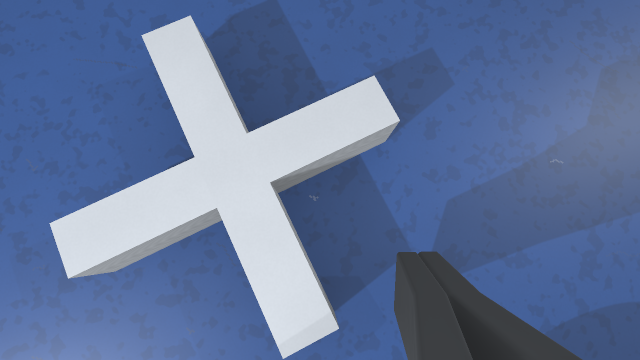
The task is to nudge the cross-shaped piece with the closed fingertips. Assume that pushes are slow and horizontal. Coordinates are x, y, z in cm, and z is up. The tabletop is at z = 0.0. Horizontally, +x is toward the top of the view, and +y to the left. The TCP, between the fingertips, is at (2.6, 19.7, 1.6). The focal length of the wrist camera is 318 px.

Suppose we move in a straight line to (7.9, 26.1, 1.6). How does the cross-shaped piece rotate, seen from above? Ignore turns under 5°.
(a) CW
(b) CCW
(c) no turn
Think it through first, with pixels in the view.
The push goes from (415, 282) to (237, 134).
In the view, it goes mostly left.
The center of mass is at (240, 176).
The push's line passes above the center of mass.
Pushing left, above the center of mass, turns it counterclockwise.
Answer: b

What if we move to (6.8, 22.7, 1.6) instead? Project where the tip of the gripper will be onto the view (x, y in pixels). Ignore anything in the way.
(327, 163)

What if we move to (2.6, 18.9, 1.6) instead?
(440, 282)

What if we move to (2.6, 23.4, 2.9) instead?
(309, 287)

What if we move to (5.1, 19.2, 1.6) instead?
(427, 211)
